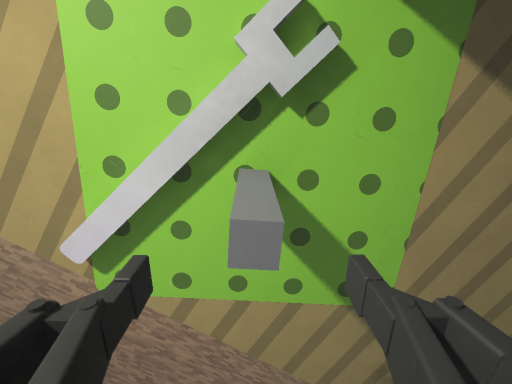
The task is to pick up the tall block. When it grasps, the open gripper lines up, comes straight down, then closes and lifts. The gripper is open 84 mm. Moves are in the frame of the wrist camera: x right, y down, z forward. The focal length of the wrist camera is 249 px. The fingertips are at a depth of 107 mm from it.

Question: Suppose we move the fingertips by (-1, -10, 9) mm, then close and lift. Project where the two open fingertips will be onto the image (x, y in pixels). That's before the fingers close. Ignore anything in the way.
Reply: (157, 244) and (338, 244)

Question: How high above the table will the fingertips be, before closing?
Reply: 115 mm

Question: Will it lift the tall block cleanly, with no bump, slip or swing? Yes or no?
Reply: No

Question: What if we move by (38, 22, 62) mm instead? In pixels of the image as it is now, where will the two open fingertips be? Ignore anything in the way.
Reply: (245, 275) and (368, 275)

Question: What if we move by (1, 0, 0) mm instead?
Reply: (153, 273) and (347, 272)
